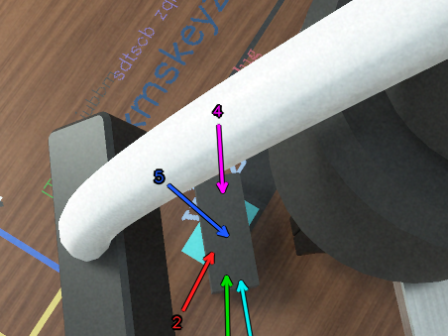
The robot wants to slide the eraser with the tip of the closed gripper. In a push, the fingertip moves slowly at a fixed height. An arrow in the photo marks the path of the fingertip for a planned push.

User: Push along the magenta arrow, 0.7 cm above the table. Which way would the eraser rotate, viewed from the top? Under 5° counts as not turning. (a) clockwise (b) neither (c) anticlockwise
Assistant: b
